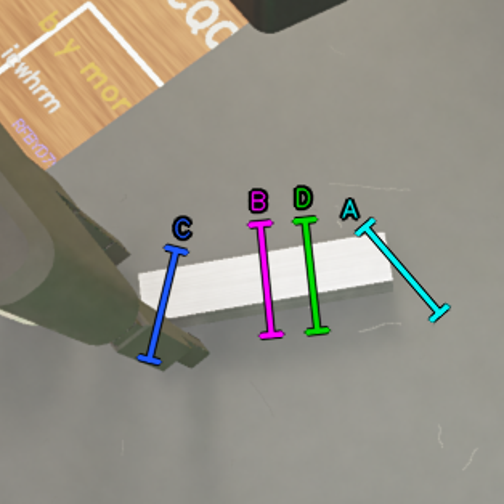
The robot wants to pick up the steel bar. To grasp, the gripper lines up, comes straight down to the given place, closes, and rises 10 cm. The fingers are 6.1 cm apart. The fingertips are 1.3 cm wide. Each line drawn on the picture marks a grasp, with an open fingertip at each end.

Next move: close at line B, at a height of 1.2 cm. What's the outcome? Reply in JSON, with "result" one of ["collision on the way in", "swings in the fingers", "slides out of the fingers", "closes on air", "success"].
{"result": "success"}
